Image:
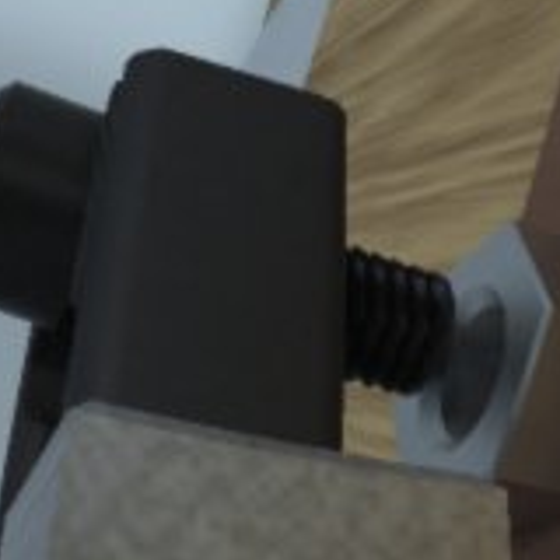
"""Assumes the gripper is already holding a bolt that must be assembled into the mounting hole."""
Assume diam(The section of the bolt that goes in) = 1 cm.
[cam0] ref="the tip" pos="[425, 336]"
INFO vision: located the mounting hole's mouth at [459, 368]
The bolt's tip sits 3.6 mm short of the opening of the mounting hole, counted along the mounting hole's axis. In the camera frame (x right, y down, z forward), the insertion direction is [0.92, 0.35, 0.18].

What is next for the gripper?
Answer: Shift the bolt 1.5 mm toward the bottom of the picture. Then guide it straight in.

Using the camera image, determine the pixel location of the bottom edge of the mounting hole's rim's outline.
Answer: [438, 435]

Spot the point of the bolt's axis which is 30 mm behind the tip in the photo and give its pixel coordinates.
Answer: [36, 206]

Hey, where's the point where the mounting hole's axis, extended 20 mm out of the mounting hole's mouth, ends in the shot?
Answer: [211, 291]

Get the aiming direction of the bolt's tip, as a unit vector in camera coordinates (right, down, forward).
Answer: [0.92, 0.35, 0.18]

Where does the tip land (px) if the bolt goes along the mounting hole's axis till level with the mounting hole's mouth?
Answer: [466, 349]

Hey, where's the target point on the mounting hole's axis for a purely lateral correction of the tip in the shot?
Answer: [418, 356]
